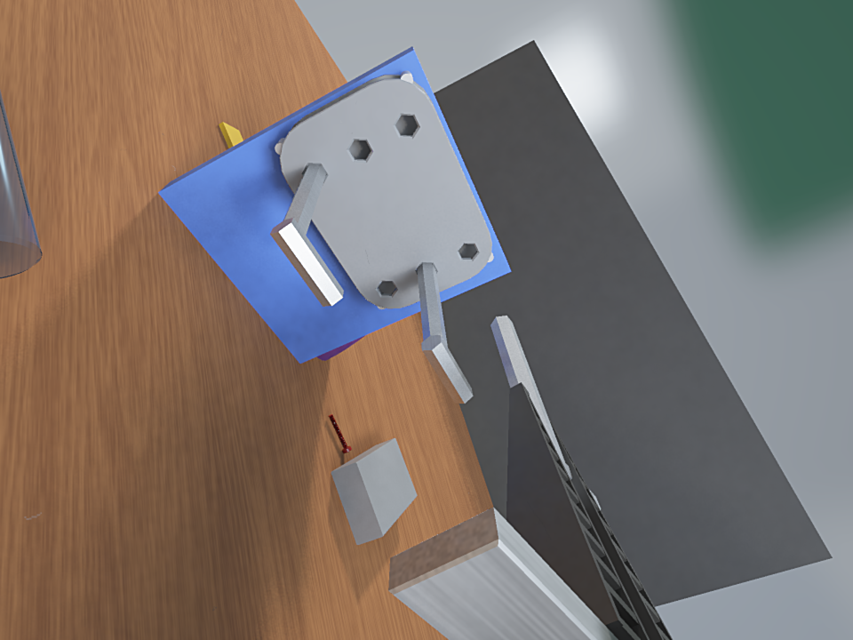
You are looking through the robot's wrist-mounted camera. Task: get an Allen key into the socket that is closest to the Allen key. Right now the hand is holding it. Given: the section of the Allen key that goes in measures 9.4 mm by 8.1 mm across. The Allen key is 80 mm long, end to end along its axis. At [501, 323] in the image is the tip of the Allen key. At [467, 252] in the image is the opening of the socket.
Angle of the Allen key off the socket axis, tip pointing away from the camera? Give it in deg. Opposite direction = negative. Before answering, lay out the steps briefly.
If it were straight, the Allen key would be seen about 37° from end-on
It's seen about 39° from end-on
Its tail end leans 39 - 37 = 2° further from the camera, so its tip points nearer to the camera
Answer: -2
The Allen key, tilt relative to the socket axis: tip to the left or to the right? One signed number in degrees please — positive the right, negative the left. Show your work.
Tip at [501, 323]
30 mm back along its center line: [517, 370]
If it were straight, that would be at [515, 368]
The difference has a component of 1.3 px to the right
At about 2.66 px/mm, that's 1.3 / 2.66 = 0.5 mm
Its tail end leans asin(0.5 / 30) = 1° that way, so its tip points to the left
Answer: -1
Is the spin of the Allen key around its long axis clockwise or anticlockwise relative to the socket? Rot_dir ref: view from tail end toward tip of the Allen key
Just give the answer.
Anticlockwise
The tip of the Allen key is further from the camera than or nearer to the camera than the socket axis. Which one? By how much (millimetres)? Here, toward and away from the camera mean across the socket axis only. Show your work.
Tip at [501, 323], socket at [467, 252]
Gap along the axis ≈ 43.2 mm
Pushed straight in, it lands at [485, 274]
Its miss has a component of 26.0 px further from the camera
Scale that way ≈ 1.78 px/mm
Offset = 26.0 / 1.78 = 14.6 mm
Answer: 14.6 mm further
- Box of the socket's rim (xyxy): [458, 244, 477, 260]
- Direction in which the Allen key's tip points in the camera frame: [-0.09, -0.60, 0.80]
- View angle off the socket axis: 28°
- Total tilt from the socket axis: 3°
